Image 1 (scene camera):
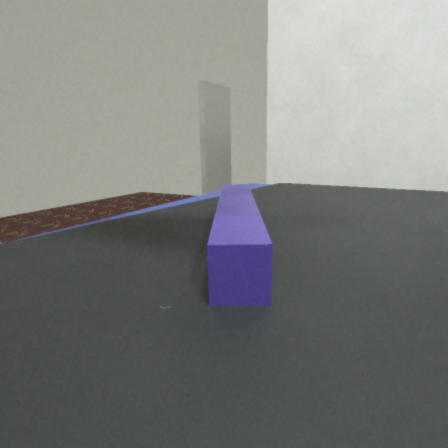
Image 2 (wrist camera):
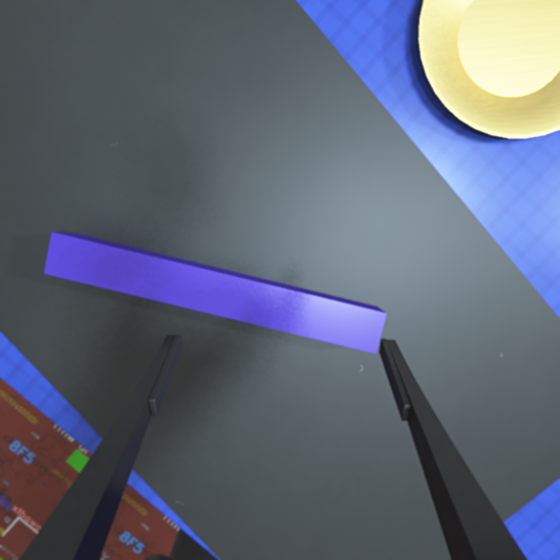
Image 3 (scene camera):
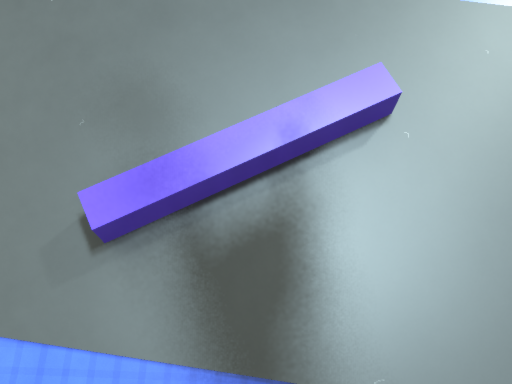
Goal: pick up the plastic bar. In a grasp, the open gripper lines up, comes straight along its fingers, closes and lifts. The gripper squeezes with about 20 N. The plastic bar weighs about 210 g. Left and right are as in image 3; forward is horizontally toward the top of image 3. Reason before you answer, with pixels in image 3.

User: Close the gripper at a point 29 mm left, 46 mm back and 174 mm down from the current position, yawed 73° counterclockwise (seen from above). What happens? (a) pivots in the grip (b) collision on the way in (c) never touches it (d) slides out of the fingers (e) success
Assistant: Open fingertips: [236, 127] and [271, 205]
Their height above the table: 14 mm
Way in: clear.
The fingers overlap it by 19 mm from their tips.
Width at the pads: 29 mm
Once gripped, the pads press on it head-on.
Weight: about 210 g
Center of mass: [247, 149]
The pads can hold that.
Answer: e
